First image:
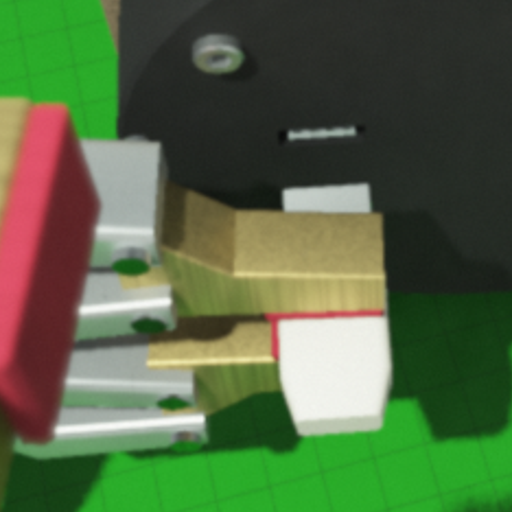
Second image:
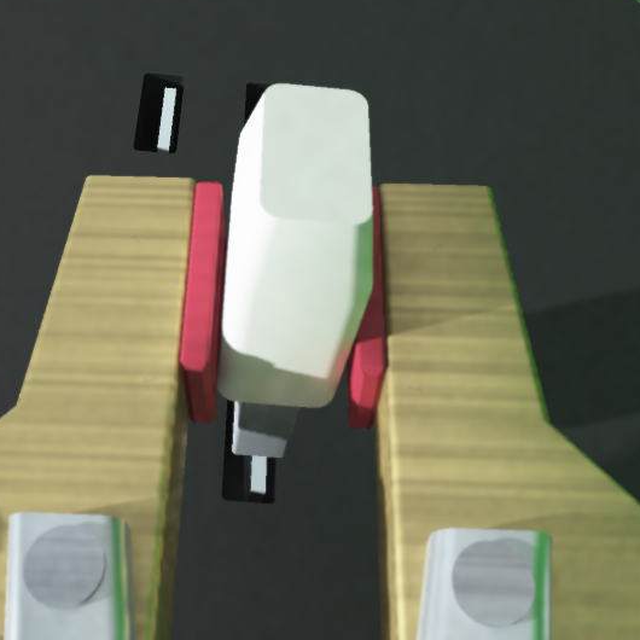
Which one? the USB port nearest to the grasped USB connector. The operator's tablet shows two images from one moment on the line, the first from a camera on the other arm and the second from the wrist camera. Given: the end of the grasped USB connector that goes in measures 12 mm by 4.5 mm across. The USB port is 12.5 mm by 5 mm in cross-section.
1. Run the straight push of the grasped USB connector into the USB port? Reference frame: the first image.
Yes. It's lined up and straight, so push it straight in.
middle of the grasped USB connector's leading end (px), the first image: (326, 192)
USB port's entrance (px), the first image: (321, 136)
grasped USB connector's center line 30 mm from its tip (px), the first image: (338, 399)
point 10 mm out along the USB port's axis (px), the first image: (325, 198)
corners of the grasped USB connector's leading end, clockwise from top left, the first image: (283, 188), (369, 183), (369, 197), (285, 202)
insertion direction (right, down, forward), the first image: [-0.09, -0.87, 0.49]
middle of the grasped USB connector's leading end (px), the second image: (261, 392)
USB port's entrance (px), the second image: (251, 437)
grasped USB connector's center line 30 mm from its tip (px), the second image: (308, 184)
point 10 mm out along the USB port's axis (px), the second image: (262, 389)
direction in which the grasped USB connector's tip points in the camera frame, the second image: [-0.10, 0.62, 0.78]
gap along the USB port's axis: 9.1 mm
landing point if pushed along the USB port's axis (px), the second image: (251, 435)
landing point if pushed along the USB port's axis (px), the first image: (323, 136)
